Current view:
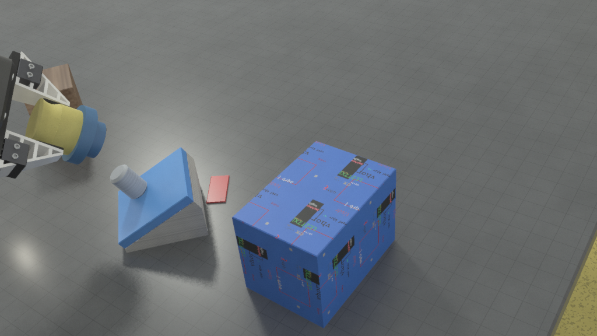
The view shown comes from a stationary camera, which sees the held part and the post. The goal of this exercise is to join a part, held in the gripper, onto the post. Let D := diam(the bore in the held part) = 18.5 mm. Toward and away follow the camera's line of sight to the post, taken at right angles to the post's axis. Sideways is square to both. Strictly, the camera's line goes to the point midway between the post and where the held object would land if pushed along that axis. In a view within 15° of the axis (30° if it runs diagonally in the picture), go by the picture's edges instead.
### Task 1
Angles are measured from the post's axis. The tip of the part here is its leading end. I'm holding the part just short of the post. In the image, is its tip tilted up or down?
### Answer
Up

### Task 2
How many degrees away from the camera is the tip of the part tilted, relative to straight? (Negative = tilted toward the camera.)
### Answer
-4°

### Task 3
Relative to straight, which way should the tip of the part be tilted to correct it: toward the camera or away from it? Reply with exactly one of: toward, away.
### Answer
away

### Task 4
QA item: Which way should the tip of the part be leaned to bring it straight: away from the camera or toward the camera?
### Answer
The tip should be leaned 4° away from the camera.

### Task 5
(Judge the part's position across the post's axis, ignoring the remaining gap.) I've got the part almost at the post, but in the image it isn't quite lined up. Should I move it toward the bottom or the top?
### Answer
bottom

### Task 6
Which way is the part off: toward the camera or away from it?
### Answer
Away from the camera, 9 mm.

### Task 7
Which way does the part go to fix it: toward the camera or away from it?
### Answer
Toward the camera, 9 mm.

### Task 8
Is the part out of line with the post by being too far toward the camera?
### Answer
No
